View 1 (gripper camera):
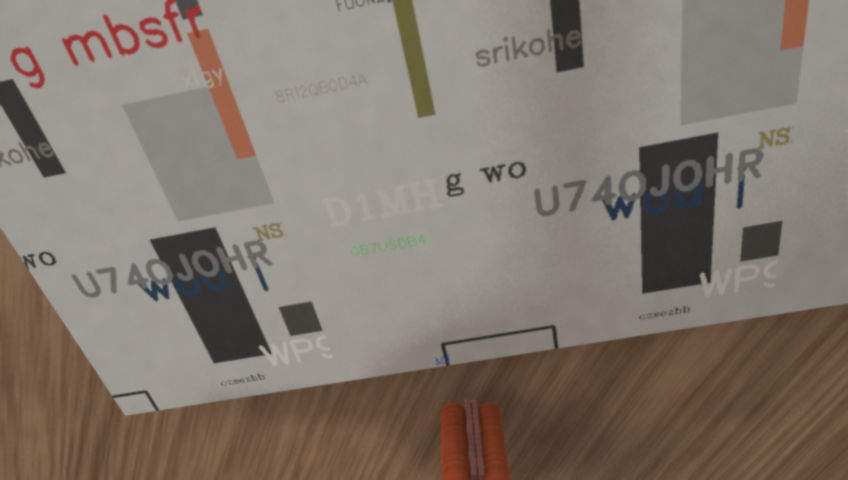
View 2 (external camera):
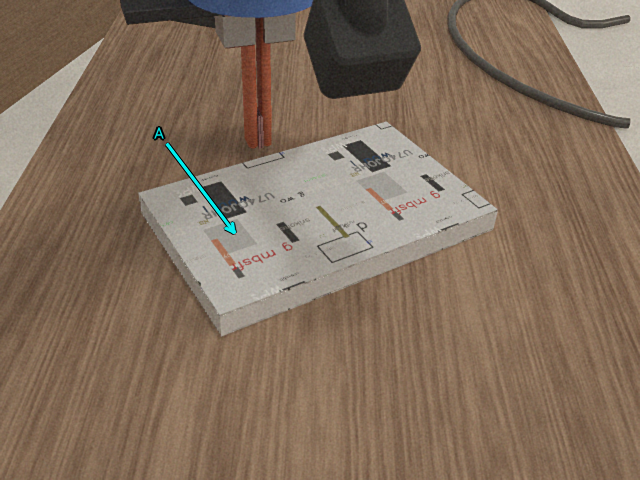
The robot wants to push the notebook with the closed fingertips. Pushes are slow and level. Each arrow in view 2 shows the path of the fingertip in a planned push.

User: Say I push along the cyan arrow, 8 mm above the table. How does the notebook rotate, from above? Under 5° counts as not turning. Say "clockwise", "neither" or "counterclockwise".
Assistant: counterclockwise
